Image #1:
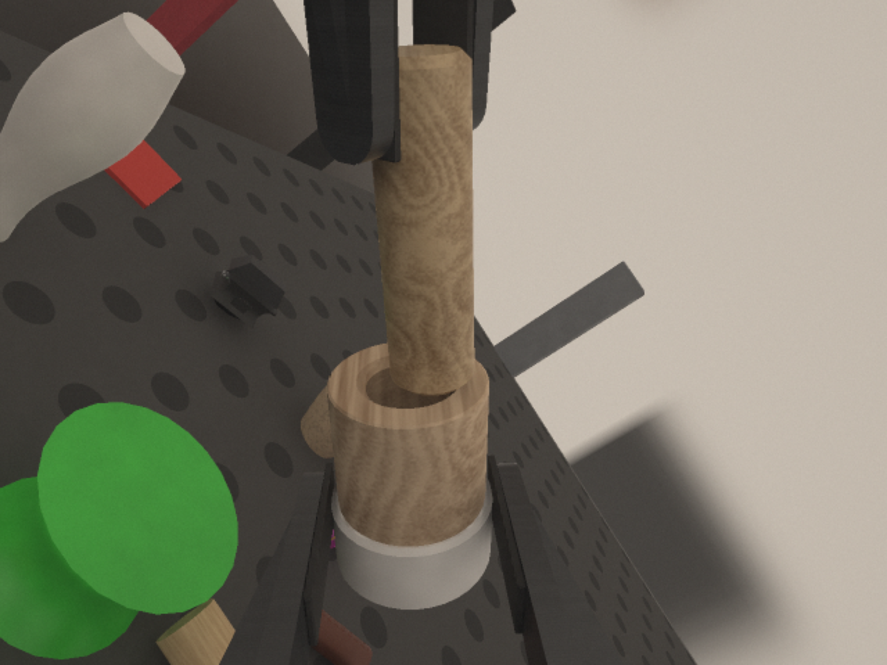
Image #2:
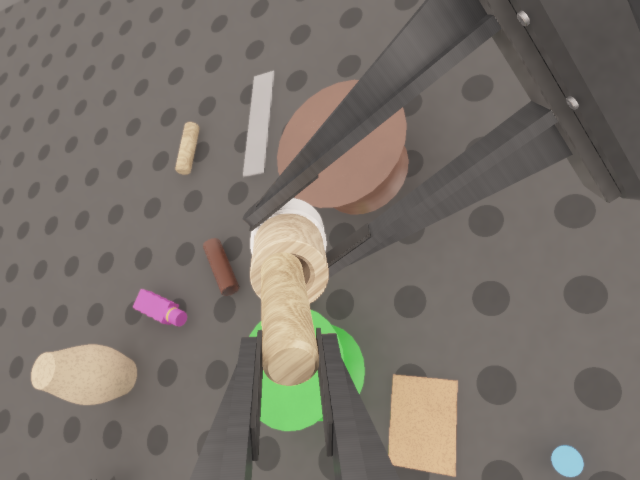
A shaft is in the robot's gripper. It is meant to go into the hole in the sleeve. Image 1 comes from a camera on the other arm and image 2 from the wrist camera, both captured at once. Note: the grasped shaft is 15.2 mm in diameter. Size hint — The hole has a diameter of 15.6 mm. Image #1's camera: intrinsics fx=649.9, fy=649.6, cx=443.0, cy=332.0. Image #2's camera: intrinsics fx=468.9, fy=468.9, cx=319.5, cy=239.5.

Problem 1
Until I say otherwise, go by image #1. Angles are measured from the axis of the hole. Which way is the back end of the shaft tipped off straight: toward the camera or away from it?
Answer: The back end is tipped toward the camera.

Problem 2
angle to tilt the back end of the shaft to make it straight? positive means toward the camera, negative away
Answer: -2.1°

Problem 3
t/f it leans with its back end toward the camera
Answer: true

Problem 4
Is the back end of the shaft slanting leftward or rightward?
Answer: It slants leftward.

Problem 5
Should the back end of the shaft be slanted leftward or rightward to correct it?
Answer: It should be slanted rightward.

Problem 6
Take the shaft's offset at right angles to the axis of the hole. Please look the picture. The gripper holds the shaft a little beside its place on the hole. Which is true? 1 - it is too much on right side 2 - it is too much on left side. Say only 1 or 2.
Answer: 1

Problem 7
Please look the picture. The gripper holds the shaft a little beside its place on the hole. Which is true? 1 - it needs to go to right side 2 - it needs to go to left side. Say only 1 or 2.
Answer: 2

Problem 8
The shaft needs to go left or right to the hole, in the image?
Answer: Left
